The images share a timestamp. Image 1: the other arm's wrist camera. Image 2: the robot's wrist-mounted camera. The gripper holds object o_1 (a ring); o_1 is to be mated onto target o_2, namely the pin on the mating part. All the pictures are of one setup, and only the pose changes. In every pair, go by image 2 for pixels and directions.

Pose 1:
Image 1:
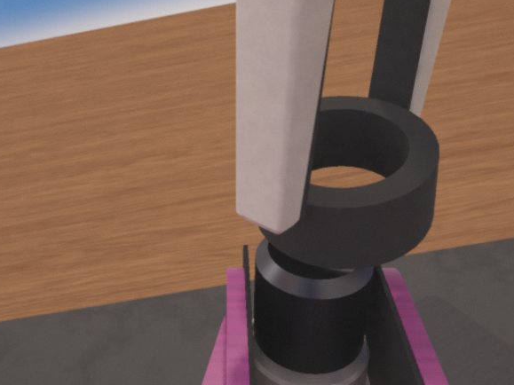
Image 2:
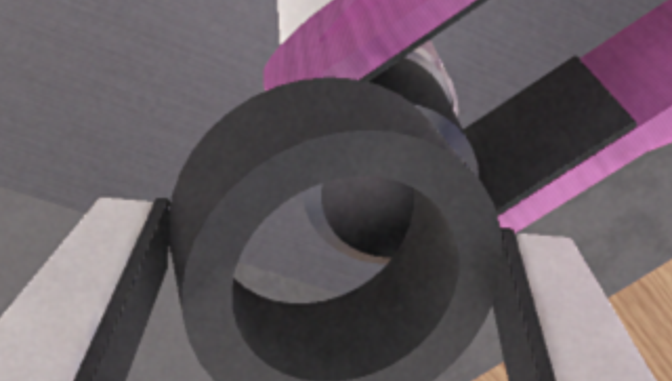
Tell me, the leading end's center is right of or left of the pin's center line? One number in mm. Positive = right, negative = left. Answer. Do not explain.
-8.2
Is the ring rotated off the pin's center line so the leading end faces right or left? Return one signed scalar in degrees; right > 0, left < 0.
-10
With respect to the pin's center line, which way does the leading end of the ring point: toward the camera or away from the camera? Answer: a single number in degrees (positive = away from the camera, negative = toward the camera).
-3
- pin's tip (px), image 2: x=392, y=194
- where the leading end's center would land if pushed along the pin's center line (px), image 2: x=313, y=193
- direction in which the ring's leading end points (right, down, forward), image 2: [-0.23, -0.31, 0.92]
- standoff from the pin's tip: 4.2 mm

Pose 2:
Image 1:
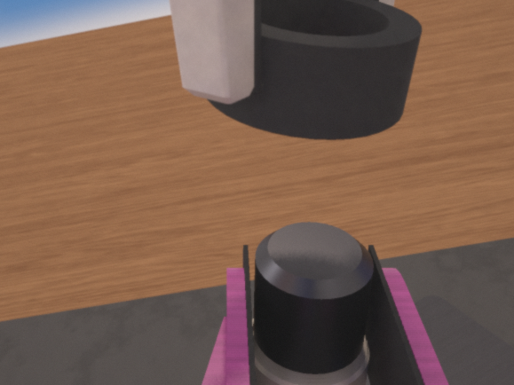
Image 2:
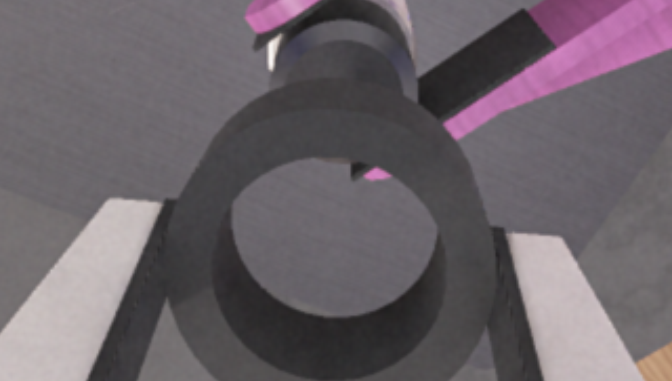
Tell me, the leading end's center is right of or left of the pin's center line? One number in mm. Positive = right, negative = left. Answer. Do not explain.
-1.0
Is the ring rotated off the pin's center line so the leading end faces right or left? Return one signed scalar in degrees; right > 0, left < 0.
2
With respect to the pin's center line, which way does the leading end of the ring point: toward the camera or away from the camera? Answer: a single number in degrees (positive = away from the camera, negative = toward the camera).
4
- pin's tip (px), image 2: x=343, y=98
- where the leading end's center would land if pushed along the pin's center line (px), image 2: x=335, y=132
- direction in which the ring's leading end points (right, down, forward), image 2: [0.06, -0.16, 0.98]
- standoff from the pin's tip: 25.6 mm
